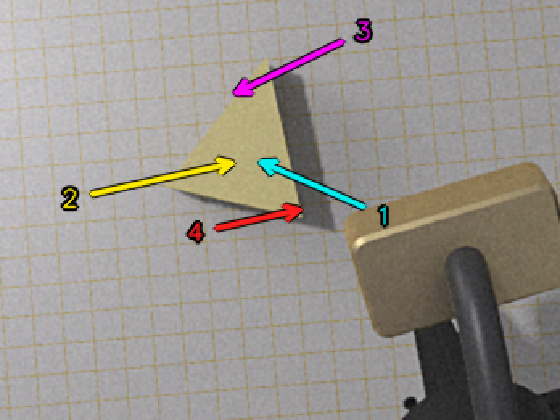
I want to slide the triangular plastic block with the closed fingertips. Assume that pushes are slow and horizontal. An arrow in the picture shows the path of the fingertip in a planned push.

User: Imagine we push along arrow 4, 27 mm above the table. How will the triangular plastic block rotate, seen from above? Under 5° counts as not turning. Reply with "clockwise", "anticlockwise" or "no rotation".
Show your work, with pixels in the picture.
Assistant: The push goes from [217, 228] to [299, 209].
In the picture, it goes mostly right.
The center of mass is at [246, 155].
The push's line passes below the center of mass.
Pushing right, below the center of mass, turns it counterclockwise.
Answer: anticlockwise
